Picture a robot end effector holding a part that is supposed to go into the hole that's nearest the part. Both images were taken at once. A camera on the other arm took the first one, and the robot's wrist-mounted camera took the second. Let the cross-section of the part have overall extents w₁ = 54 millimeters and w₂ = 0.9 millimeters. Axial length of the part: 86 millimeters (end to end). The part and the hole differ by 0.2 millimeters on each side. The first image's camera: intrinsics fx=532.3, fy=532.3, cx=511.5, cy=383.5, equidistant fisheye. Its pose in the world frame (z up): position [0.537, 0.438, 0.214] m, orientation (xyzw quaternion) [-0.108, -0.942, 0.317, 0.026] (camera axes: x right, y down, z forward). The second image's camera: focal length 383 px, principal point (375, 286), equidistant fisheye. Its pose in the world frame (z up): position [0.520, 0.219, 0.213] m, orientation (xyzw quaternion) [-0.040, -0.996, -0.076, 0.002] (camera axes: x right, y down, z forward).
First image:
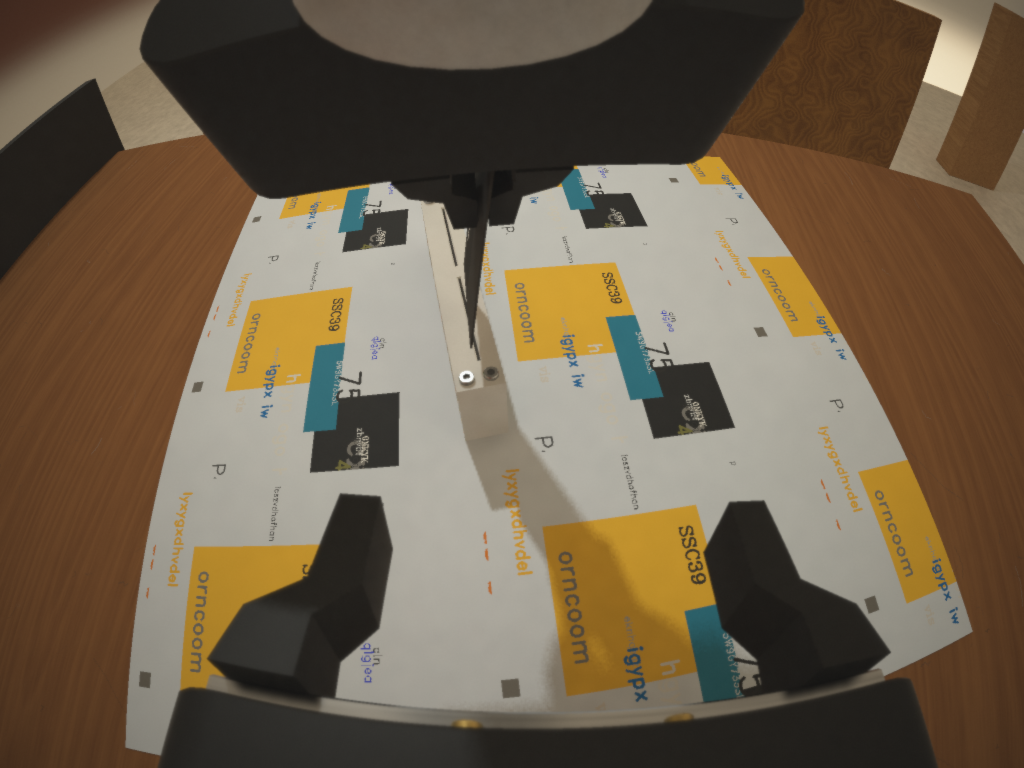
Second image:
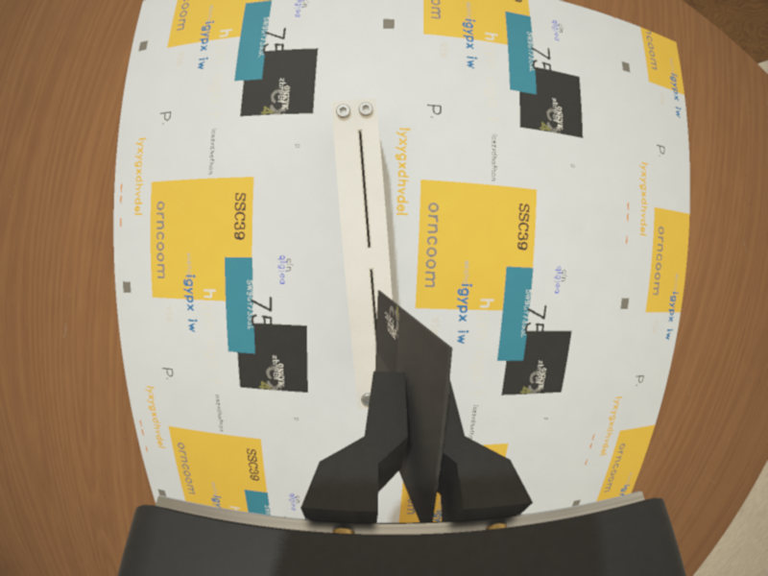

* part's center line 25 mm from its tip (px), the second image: (387, 370)
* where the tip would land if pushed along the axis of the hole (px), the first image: (470, 326)
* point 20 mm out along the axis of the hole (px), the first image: (464, 283)
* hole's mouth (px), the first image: (468, 315)
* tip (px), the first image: (467, 302)
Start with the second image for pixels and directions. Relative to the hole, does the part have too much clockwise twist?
Yes.
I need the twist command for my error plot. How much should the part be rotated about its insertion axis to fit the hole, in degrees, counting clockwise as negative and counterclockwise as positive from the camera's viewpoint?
6.5°
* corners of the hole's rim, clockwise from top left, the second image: (369, 271), (372, 271), (381, 378), (378, 379)
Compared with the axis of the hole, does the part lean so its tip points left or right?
left
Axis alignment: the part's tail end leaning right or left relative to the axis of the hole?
right
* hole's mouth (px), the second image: (375, 327)
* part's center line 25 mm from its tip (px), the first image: (472, 256)
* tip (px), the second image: (376, 351)
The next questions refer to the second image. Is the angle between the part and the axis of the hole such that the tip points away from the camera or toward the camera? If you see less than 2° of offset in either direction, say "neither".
neither
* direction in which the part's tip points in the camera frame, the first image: [-0.13, 0.63, 0.77]
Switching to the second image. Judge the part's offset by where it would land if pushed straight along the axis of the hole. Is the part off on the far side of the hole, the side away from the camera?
Yes
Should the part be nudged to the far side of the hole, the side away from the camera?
No
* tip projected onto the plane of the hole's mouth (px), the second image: (376, 341)
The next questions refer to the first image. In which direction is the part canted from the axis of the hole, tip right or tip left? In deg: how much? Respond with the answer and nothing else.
9.1° left
